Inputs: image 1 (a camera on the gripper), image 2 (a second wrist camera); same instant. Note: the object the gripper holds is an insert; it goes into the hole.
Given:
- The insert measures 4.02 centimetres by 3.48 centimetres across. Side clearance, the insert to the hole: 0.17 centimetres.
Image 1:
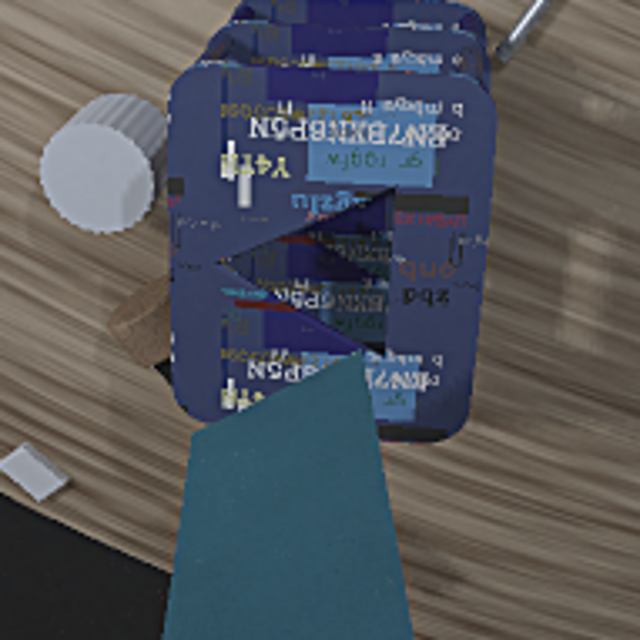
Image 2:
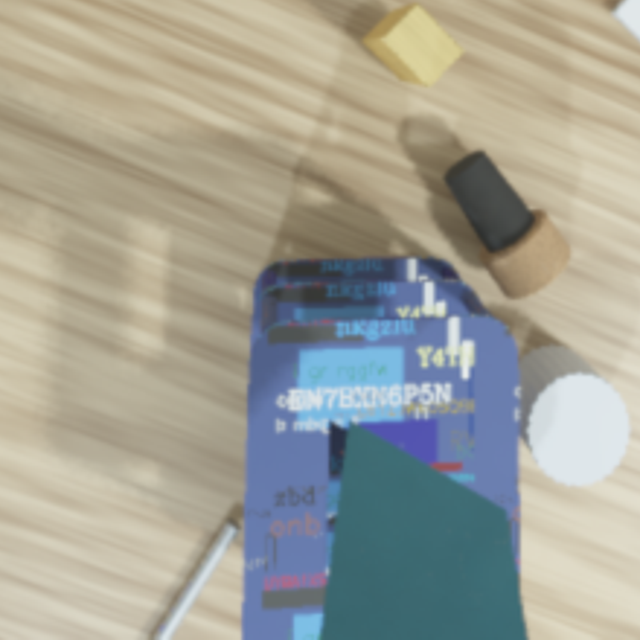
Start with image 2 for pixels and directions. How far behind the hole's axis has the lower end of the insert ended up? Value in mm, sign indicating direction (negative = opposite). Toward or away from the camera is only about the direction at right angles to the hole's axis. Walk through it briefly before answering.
Image 2: tip at x=403, y=509, hole at x=378, y=510
Image 1: tip at x=304, y=432, hole at x=332, y=275
Let g be the gap along the axis, d the offset away from image 2's camera, and s the offset to the right in image 2
s ≈ 5.9 mm
In image 2 it looks 1.4 mm out along the axis: 0.46 g + 0.89 d - 0.02 s = 1.4
In image 1 it looks 34.4 mm out along the axis: 0.48 g - 0.79 d + 0.38 s = 34.4
Solving: g = 37.7 mm, d = -17.8 mm
Answer: -17.8

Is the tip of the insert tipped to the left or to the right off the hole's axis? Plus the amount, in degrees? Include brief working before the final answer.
Tip at x=403, y=509
30 mm back along its center line: x=401, y=610
If it were straight, that would be at x=427, y=593
The difference has a component of 29.9 px to the left
At about 5.36 px/mm, that's 29.9 / 5.36 = 5.6 mm
Its rear end leans asin(5.6 / 30) = 11° that way, so its tip points to the right
Answer: 11 degrees right

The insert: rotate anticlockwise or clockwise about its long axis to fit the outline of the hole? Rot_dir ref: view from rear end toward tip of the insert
clockwise

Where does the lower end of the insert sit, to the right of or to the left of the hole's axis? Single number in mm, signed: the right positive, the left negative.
5.9

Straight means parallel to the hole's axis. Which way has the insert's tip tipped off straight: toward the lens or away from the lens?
Toward the lens, by 3°.

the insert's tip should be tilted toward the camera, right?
no
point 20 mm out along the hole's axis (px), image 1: x=321, y=317
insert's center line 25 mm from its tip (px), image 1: x=307, y=497
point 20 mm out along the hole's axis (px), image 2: x=388, y=554
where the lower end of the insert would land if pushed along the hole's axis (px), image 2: x=381, y=435
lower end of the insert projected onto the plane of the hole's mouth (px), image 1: x=326, y=341

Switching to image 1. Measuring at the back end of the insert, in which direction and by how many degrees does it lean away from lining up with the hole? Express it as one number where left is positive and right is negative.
-8°

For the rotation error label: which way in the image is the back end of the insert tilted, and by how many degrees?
Right, 8°
